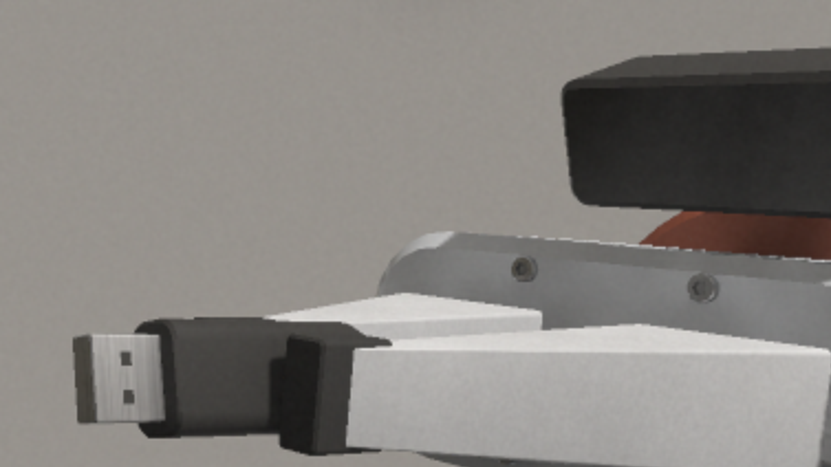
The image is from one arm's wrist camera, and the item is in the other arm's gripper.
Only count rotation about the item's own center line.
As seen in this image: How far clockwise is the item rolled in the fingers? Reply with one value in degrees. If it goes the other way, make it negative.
-14
